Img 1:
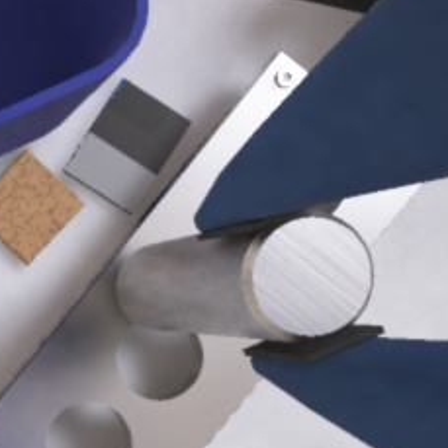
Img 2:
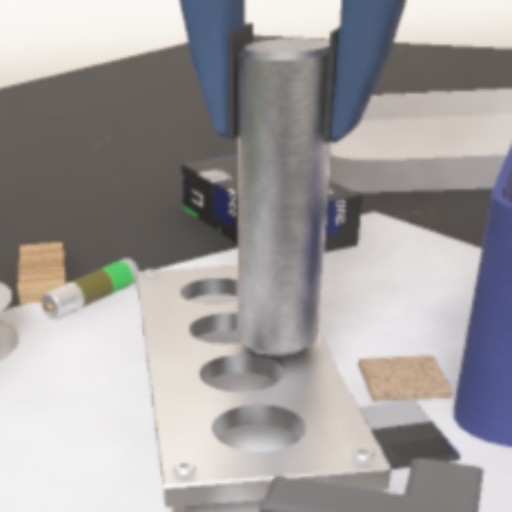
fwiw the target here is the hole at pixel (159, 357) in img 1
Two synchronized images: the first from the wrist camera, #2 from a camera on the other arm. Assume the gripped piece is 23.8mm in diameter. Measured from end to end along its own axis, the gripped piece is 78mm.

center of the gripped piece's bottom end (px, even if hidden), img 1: (158, 287)
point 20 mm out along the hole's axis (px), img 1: (188, 362)
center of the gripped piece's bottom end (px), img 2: (277, 339)
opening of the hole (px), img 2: (226, 327)
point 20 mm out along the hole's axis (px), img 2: (227, 265)
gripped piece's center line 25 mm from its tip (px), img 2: (280, 257)
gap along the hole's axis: 1.5 mm
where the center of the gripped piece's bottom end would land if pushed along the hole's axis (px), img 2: (276, 344)
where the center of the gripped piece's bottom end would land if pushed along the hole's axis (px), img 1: (156, 287)
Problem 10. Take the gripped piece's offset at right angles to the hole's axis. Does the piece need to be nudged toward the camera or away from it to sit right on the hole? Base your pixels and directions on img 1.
Away from it
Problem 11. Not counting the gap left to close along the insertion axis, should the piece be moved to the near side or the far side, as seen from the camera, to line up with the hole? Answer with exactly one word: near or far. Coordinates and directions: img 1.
far
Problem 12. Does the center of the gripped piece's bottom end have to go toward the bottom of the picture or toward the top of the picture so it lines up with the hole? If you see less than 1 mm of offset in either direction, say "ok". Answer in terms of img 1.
down
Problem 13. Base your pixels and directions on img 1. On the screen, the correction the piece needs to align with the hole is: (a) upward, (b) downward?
(b) downward
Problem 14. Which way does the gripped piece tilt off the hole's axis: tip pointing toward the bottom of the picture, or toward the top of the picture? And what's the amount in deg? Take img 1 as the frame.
0°
